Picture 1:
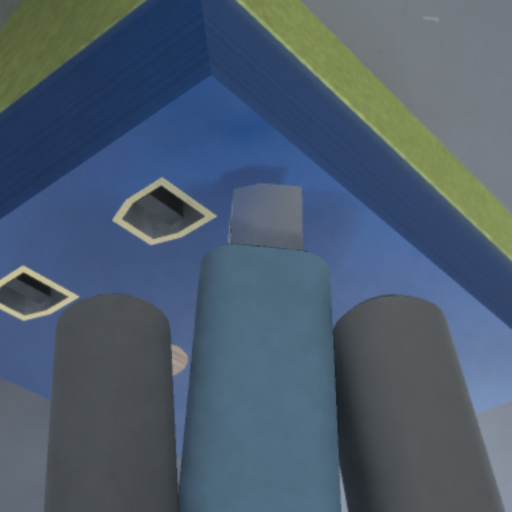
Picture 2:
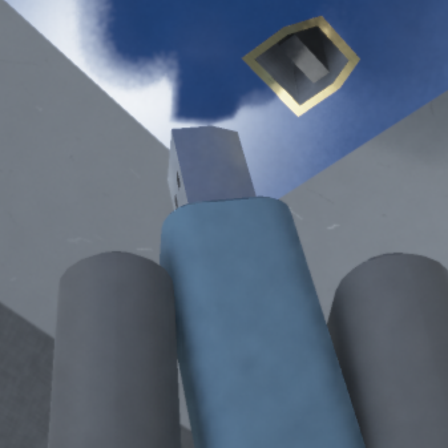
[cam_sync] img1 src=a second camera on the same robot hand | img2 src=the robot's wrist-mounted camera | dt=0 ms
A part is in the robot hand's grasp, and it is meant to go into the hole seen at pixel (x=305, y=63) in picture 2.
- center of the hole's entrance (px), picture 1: (160, 215)
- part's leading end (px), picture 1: (263, 209)
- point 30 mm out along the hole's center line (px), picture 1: (177, 439)
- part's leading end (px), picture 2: (201, 150)
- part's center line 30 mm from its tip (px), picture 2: (261, 390)
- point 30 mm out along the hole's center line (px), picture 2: (343, 248)
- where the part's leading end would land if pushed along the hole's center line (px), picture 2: (200, 119)
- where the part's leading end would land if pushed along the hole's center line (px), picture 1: (257, 170)
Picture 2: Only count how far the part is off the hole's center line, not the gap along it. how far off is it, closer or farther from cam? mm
farther, 5.6 mm
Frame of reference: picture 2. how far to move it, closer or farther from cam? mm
closer, 5.6 mm
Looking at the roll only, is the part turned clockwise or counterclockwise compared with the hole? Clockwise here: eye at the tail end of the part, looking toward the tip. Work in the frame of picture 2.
clockwise
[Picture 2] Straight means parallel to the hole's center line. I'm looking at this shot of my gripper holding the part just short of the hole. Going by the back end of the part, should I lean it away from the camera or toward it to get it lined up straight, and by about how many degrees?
Toward the camera, 11°
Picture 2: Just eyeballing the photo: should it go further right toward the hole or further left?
It should go further right.
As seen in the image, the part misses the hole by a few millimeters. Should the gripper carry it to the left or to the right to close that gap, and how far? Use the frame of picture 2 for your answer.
To the right, 12.3 mm
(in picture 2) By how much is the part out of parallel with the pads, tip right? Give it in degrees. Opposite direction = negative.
-7
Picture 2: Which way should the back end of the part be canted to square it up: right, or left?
It should be canted left.
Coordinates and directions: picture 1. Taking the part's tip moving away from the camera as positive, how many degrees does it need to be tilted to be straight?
-10°
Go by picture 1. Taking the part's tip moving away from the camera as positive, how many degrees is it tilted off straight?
10°
